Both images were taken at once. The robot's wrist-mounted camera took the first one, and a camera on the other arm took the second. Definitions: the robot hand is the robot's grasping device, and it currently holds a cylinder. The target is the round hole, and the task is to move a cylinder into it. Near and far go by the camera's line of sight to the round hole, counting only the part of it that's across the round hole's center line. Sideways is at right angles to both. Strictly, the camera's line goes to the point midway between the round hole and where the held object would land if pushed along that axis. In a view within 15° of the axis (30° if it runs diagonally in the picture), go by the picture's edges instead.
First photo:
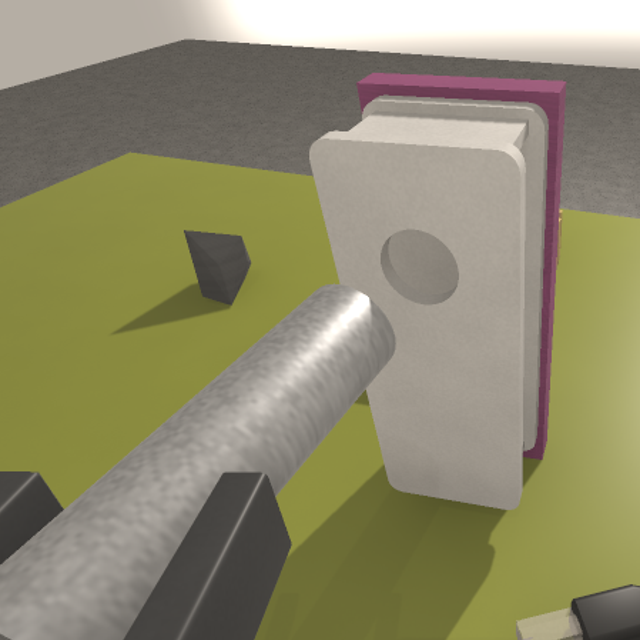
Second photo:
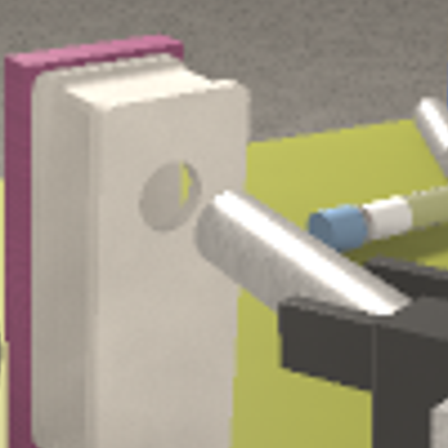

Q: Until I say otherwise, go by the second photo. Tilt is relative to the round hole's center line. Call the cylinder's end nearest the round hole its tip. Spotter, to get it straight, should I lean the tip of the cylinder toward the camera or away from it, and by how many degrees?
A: Toward the camera, 6°
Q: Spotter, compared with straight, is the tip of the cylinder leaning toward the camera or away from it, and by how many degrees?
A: Away from the camera, 6°
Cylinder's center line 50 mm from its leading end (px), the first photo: x=129, y=556
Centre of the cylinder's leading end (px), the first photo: x=352, y=327
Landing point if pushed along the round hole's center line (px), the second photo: x=159, y=190
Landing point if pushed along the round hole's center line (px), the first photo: x=403, y=258
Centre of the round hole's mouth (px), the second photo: x=170, y=197
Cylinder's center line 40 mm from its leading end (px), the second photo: x=331, y=300
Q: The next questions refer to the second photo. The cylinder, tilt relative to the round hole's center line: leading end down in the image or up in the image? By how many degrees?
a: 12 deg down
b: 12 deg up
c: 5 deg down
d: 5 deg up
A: d
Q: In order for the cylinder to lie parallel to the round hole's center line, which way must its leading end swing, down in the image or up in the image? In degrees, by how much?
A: Down, 5 deg
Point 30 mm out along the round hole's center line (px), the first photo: x=363, y=352
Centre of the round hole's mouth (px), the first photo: x=419, y=269
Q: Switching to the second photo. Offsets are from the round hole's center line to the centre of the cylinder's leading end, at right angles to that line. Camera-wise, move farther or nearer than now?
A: Farther
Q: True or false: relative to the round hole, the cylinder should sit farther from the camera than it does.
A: True
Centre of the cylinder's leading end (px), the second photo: x=229, y=228
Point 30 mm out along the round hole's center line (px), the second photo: x=251, y=240
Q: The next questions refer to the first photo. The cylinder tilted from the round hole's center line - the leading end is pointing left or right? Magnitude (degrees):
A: Right, 6 deg
